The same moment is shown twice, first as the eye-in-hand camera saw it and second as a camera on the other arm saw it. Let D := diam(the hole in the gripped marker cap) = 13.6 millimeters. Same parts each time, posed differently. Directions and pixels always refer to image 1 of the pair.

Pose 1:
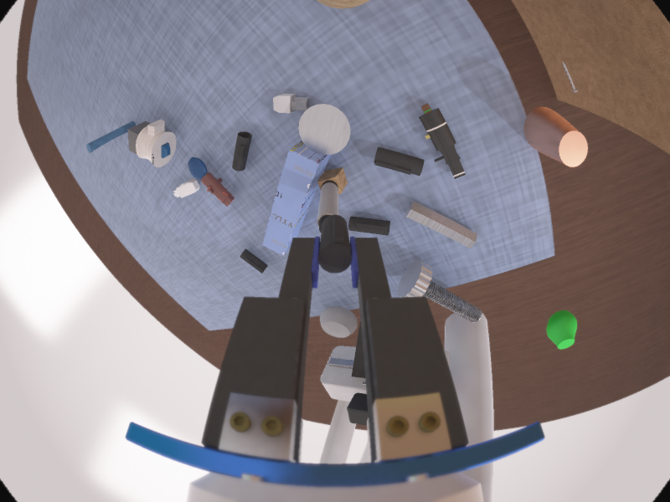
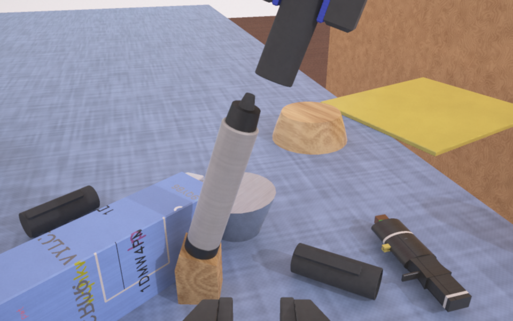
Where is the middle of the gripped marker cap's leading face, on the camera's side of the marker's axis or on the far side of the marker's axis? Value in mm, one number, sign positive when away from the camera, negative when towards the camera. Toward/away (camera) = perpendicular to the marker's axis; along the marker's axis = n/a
-8.7
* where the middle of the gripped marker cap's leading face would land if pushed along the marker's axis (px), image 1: [334, 221]
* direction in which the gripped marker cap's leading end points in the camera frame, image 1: [-0.01, -0.44, 0.90]

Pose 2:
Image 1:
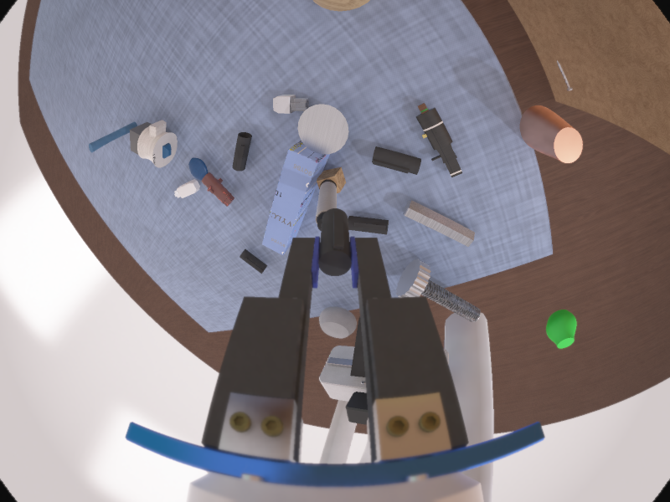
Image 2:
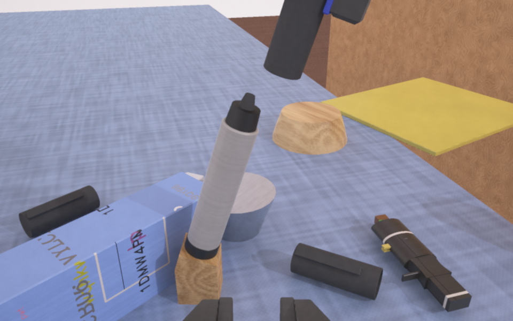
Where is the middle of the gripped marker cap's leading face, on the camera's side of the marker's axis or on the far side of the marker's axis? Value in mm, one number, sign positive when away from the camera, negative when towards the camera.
-12.5
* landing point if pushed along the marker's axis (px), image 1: [335, 212]
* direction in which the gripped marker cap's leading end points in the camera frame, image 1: [0.00, -0.59, 0.80]

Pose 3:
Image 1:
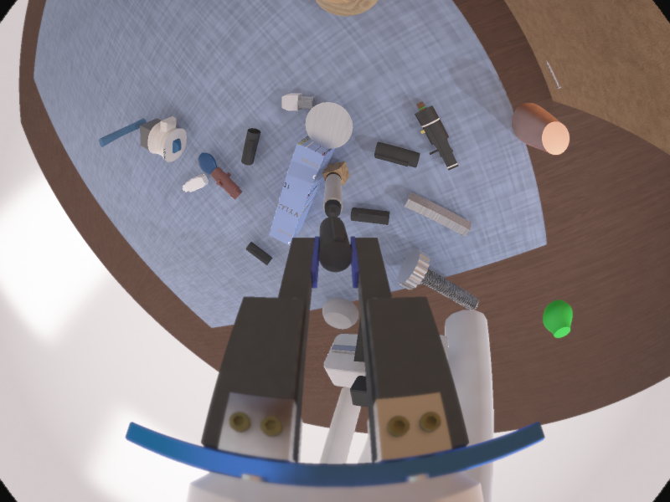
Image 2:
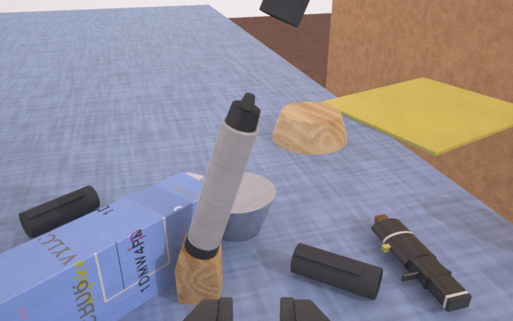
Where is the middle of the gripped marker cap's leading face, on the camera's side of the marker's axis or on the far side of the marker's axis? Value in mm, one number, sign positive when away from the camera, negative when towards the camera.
-5.1
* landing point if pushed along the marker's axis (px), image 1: [332, 208]
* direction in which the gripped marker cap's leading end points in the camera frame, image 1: [-0.05, -0.40, 0.92]
